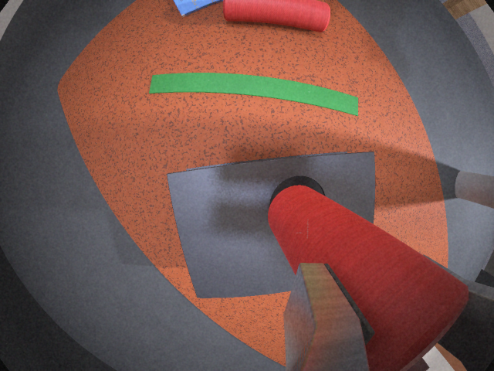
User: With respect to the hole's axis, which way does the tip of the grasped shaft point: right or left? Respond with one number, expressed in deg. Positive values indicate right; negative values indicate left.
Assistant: -6

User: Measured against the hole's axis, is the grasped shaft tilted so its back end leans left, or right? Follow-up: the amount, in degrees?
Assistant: Right, 6 degrees

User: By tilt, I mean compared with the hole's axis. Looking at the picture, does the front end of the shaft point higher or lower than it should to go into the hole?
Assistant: higher

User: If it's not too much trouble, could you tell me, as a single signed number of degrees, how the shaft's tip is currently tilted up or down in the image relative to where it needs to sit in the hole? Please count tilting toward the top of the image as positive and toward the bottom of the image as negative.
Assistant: +3°

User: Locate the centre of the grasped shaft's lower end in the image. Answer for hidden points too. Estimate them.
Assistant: (294, 212)

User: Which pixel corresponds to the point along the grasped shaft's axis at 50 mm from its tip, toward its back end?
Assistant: (344, 264)

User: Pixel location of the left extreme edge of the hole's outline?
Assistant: (269, 205)

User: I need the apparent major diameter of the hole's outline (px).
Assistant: 59 px

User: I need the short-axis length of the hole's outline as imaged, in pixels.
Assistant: 54 px

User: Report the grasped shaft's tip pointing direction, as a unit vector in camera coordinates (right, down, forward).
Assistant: [-0.11, -0.21, 0.97]

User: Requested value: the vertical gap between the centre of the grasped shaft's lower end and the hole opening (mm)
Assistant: 10 mm

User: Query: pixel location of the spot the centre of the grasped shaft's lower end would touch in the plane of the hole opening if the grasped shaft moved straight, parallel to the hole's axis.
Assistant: (290, 207)
